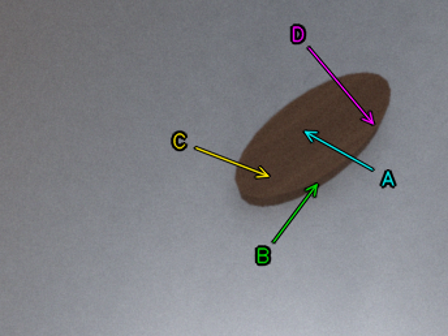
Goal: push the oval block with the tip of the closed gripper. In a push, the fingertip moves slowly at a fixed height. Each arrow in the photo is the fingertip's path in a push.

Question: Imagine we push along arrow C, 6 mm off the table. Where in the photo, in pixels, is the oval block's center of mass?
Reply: (312, 141)

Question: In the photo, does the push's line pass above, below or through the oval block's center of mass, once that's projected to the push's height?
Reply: Below it

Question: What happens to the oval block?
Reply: It slides, and turns counterclockwise by about 20° (seen from above).
